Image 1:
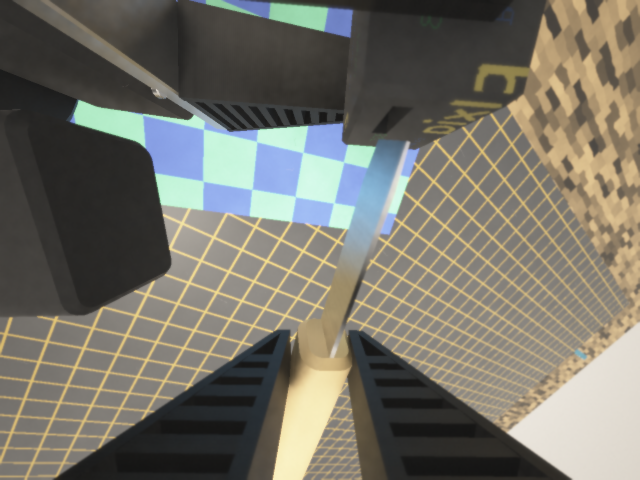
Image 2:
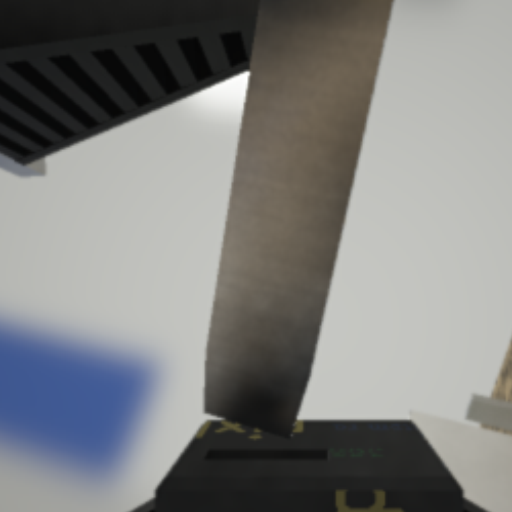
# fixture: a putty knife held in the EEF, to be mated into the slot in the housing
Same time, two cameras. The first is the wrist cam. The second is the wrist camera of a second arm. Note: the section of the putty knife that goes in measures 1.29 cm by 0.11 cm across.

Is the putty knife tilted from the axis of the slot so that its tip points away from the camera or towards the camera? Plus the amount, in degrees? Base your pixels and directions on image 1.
9° towards
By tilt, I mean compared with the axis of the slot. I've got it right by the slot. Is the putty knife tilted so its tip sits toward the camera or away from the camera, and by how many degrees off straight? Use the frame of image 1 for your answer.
Tip toward the camera, 9°
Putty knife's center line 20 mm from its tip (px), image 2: [276, 265]
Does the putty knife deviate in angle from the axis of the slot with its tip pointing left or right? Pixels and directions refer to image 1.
Right
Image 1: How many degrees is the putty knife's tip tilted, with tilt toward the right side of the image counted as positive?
12°
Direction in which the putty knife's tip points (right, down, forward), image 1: [0.23, -0.88, -0.42]
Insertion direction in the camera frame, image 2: [0.00, 1.00, 0.10]
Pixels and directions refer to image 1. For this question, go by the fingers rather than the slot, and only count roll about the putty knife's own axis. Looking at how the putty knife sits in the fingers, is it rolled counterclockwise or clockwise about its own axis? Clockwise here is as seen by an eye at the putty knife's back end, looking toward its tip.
Clockwise
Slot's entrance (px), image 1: [388, 122]
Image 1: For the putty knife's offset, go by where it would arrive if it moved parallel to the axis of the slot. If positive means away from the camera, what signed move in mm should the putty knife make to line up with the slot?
+2.4 mm
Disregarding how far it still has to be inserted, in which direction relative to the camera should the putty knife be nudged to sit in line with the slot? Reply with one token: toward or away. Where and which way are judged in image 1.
away
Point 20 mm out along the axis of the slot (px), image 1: [375, 228]
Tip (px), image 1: [392, 140]
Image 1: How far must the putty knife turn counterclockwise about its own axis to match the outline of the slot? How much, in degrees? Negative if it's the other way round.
12
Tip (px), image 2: [246, 424]
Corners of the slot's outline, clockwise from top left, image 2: [209, 449], [328, 449], [329, 460], [203, 460]
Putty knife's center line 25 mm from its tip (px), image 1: [352, 260]
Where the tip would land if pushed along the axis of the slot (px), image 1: [395, 117]
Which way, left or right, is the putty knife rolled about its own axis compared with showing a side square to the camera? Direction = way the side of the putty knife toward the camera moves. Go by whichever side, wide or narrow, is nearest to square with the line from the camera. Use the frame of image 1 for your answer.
Right
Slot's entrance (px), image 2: [267, 454]
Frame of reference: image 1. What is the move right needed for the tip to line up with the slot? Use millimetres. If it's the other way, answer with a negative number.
-1.0
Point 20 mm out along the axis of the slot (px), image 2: [265, 291]
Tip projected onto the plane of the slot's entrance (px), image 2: [246, 453]
